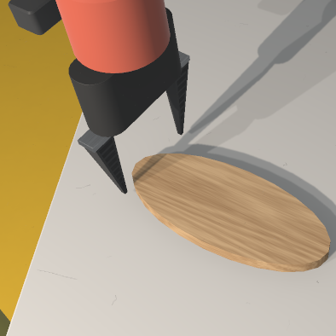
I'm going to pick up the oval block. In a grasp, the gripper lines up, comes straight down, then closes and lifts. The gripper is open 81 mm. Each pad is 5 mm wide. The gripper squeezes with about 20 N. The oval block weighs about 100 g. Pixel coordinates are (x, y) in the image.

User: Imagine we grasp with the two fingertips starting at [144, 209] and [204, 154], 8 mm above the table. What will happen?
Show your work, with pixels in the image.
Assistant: Way in: clear.
The fingers overlap it by 5 mm from their tips.
Width at the pads: 69 mm
Once gripped, the pads press on it about 20° from head-on.
Weight: about 100 g
Center of mass: [227, 209], 60 mm horizontally from the middle of where it's gripped
The pads can hold that.
Answer: It's held firmly, and lifts cleanly.
